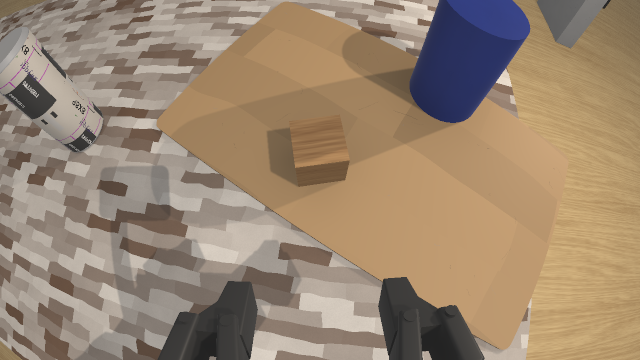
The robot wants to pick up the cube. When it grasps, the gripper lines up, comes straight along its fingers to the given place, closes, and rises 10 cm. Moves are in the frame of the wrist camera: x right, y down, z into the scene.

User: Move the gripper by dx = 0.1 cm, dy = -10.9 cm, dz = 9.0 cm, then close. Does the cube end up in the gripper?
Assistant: No.

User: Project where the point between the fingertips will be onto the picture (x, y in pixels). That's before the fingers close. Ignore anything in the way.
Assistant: (320, 87)

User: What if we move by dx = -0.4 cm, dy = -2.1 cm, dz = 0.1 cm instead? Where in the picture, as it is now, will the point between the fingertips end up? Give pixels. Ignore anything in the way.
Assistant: (305, 244)

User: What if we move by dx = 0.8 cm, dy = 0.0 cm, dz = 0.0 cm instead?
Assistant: (338, 296)
